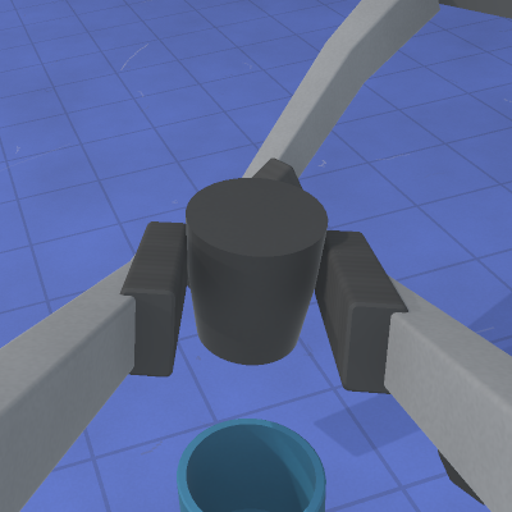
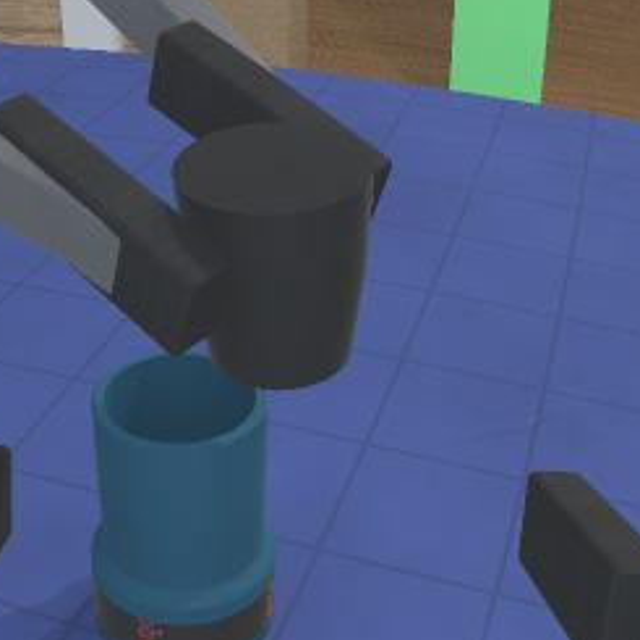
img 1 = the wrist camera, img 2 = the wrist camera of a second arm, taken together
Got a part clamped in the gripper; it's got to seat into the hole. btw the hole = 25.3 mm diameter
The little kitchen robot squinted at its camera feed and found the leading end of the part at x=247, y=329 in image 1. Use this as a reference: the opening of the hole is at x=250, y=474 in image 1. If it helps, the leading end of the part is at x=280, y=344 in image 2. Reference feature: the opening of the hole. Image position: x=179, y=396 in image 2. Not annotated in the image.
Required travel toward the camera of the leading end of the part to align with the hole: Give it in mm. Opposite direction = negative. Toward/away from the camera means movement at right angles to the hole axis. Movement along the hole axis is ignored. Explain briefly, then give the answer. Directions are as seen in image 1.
Image 1: lower end at x=247, y=329, hole at x=250, y=474
Image 2: lower end at x=280, y=344, hole at x=179, y=396
Let g be the gap along the axis, d the offset away from image 1's camera, and s the offset to the right in image 1
s ≈ 0.5 mm
In image 1 it looks 28.4 mm out along the axis: 0.61 g + 0.79 d = 28.4
In image 2 it looks 6.9 mm out along the axis: 0.82 g - 0.4 d - 0.41 s = 6.9
Solving: g = 19.0 mm, d = 21.3 mm
Final answer: 21.3
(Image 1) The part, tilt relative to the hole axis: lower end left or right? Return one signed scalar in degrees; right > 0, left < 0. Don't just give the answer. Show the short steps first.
Lower end at x=247, y=329
20 mm back along its center line: x=253, y=251
If it were straight, that would be at x=244, y=251
The difference has a component of 8.7 px right
At about 5.25 px/mm, that's 8.7 / 5.25 = 1.7 mm
Its top leans asin(1.7 / 20) = 5° that way, so its lower end points left
Final answer: -5
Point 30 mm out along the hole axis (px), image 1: x=245, y=364
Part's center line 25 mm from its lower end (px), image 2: x=273, y=189
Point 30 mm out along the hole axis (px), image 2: x=173, y=231
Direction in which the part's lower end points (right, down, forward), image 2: [0.13, 0.76, 0.64]
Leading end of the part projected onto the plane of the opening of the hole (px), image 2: x=276, y=450
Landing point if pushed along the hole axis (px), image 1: x=249, y=393
